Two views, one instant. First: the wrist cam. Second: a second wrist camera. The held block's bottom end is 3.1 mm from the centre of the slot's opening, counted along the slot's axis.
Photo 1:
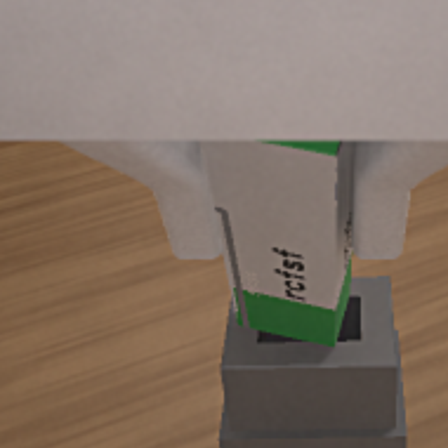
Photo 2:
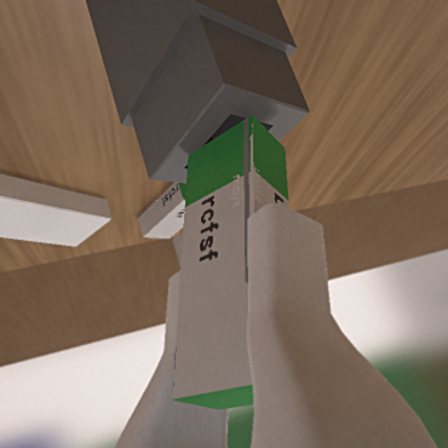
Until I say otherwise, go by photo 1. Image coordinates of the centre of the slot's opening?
[310, 318]
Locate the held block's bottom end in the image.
[294, 308]
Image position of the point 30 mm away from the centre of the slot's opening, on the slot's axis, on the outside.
[301, 180]
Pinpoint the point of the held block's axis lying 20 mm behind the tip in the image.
[290, 250]
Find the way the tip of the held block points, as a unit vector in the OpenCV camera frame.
[0.00, 0.50, 0.87]
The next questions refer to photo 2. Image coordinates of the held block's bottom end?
[236, 151]
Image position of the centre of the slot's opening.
[227, 147]
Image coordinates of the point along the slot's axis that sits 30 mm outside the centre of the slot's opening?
[269, 267]
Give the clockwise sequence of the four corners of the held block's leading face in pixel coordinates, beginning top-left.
[188, 155], [252, 113], [285, 147], [222, 182]
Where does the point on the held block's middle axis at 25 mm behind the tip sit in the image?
[236, 249]
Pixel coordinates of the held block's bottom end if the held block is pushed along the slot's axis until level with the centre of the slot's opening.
[232, 139]
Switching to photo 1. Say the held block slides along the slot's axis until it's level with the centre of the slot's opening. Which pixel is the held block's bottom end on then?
[295, 321]
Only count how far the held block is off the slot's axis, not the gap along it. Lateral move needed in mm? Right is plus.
2.7 mm
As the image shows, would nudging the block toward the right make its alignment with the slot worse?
No
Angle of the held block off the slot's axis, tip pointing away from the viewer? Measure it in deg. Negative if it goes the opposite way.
21
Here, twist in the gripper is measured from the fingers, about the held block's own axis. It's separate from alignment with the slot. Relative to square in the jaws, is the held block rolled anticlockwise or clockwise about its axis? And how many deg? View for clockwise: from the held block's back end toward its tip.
14 degrees clockwise
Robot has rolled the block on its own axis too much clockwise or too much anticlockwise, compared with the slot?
clockwise
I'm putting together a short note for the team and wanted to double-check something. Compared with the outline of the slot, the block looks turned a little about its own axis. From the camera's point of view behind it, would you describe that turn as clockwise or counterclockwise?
Clockwise
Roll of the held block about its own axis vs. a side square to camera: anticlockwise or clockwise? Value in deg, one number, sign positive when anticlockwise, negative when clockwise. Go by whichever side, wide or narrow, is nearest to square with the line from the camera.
-19
